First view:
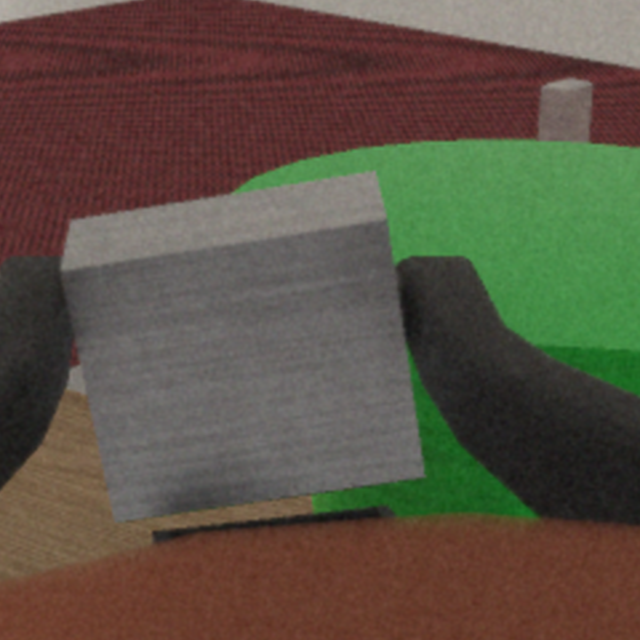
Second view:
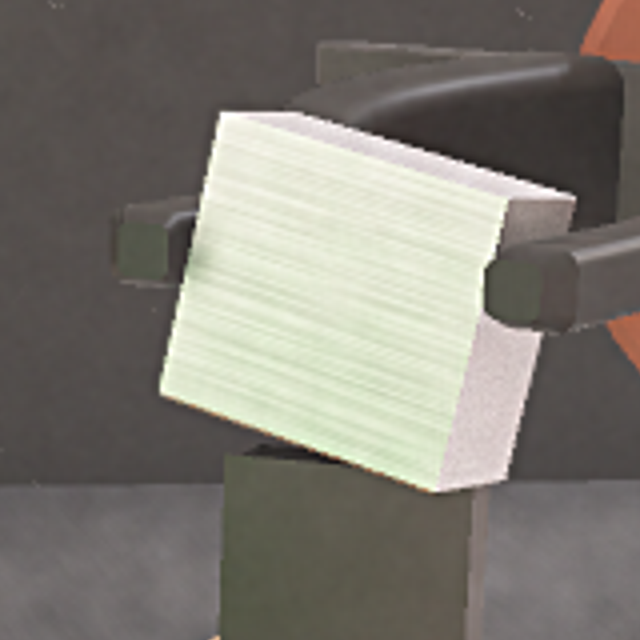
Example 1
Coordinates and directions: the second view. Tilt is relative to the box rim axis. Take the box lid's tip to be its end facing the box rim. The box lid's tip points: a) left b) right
a

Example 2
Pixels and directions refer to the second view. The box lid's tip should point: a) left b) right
b

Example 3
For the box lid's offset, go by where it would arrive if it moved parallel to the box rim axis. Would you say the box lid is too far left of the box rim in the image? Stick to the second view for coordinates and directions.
Yes

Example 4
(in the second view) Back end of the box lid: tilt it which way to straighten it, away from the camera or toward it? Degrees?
Away from the camera, 2°

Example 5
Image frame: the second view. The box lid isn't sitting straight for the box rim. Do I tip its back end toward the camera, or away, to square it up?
Away

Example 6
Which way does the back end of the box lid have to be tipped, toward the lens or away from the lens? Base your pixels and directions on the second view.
Away from the lens

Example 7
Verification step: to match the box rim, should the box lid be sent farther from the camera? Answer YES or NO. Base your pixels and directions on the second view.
YES

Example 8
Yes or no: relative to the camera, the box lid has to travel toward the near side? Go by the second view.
No

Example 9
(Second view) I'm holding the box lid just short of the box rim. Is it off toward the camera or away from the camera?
It's off toward the camera.
